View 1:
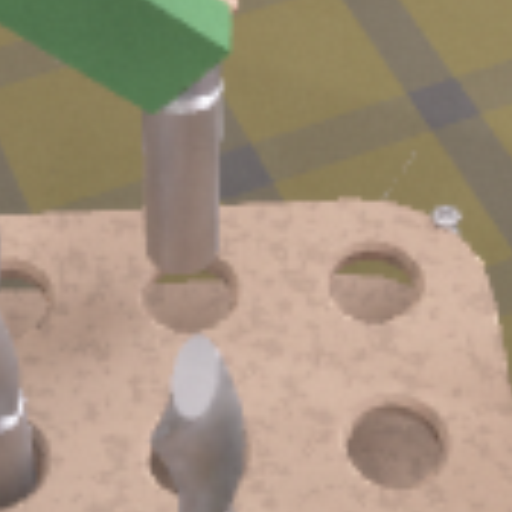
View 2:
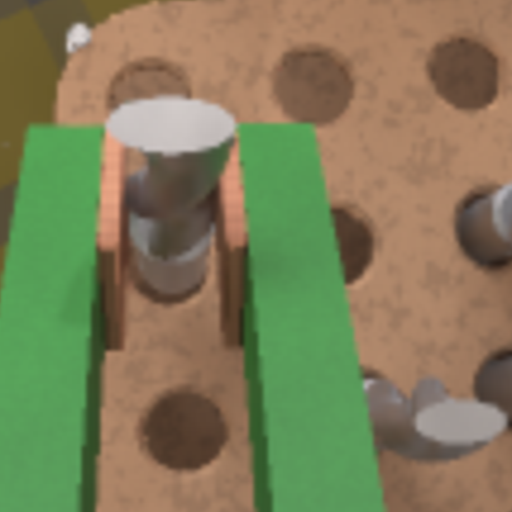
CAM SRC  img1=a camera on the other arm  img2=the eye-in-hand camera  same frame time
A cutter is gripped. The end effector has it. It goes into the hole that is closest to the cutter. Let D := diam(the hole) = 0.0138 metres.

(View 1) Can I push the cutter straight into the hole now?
Yes. It's lined up and straight, so slide it straight in.

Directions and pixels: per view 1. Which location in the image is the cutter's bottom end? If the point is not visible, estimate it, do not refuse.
(182, 251)

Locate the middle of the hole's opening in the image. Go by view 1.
(188, 290)

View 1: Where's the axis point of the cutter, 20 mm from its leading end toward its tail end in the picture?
(181, 160)

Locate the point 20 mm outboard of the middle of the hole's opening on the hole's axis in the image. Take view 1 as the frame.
(185, 208)

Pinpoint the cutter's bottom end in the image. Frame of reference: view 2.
(172, 260)

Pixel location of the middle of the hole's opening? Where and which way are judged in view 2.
(168, 263)

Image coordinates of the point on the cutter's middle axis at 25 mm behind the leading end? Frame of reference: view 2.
(172, 234)

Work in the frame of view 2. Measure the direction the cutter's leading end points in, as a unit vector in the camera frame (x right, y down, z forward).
[0.02, 0.27, 0.96]

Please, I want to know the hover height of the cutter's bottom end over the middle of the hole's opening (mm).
10

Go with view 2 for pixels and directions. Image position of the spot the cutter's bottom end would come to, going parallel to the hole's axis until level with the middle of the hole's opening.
(171, 267)

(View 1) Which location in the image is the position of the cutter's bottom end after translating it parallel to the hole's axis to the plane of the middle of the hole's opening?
(183, 292)
